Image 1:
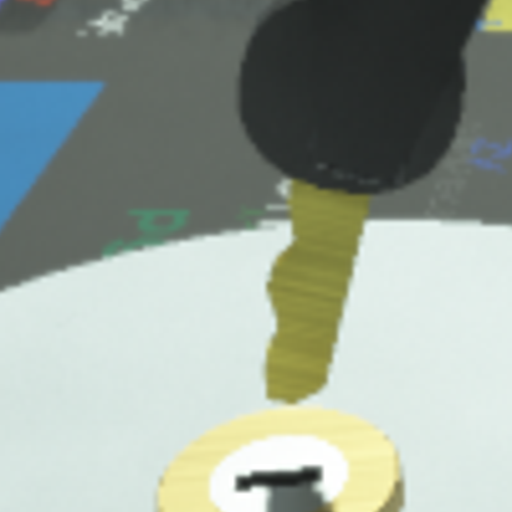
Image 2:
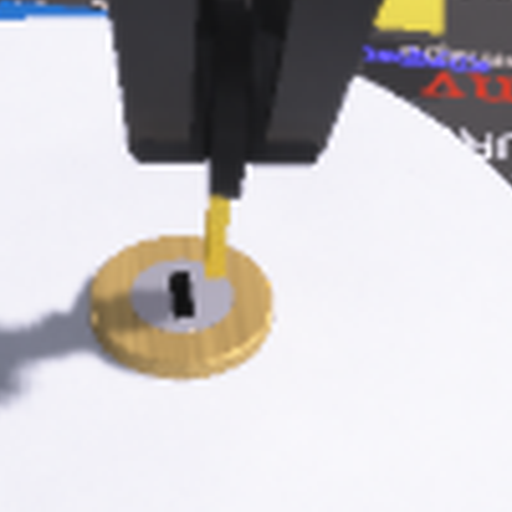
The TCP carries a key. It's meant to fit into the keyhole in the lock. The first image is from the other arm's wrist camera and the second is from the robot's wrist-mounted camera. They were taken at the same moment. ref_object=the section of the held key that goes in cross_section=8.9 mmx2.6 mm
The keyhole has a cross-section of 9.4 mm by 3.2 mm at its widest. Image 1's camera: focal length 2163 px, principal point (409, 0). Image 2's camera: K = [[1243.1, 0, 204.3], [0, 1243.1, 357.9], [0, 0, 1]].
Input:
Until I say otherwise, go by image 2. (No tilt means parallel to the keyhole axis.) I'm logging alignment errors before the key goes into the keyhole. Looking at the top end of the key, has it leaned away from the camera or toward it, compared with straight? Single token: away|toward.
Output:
toward
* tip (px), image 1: (281, 395)
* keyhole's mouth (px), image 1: (278, 478)
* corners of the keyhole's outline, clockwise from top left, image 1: (235, 474), (321, 465), (321, 483), (233, 492)
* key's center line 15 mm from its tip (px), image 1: (307, 281)
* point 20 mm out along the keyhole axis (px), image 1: (251, 322)
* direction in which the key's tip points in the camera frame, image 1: [-0.21, 0.88, 0.43]
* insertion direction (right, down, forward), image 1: [0.11, 0.90, 0.41]
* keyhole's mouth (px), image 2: (181, 295)
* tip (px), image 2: (213, 260)
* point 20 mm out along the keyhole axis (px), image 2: (184, 187)
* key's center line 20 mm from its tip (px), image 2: (219, 182)
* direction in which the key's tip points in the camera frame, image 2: [-0.03, 0.41, 0.91]
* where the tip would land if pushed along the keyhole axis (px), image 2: (211, 299)
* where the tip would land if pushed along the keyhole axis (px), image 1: (290, 454)

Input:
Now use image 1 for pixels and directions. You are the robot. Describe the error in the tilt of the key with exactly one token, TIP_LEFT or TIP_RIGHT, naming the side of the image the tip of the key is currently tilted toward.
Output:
TIP_LEFT

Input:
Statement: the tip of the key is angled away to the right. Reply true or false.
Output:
false
